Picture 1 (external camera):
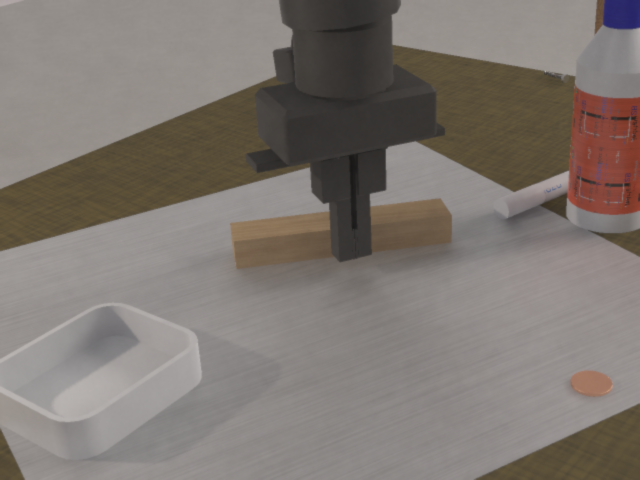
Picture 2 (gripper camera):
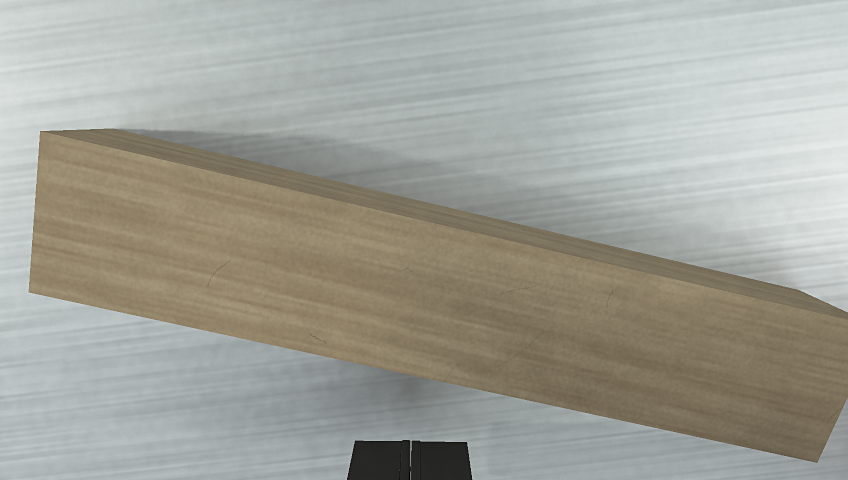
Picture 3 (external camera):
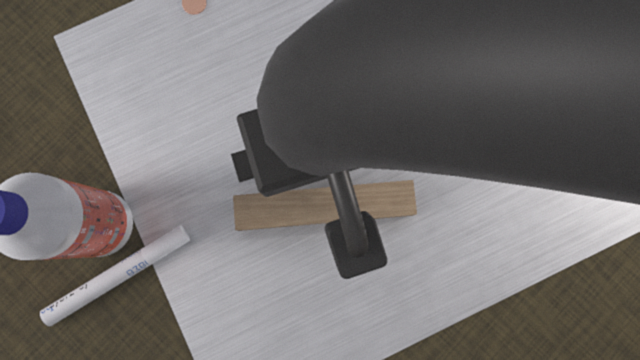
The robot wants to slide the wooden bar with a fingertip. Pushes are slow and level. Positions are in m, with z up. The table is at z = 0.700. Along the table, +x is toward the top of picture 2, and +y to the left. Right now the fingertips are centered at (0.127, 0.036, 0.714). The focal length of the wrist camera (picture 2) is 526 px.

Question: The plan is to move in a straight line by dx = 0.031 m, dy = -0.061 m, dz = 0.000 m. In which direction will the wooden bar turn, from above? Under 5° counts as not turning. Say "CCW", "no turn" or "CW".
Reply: CCW

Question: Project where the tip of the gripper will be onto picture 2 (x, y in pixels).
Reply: (702, 335)

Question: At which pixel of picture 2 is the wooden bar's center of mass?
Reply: (455, 291)

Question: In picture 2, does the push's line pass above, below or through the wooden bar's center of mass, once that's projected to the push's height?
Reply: Below it
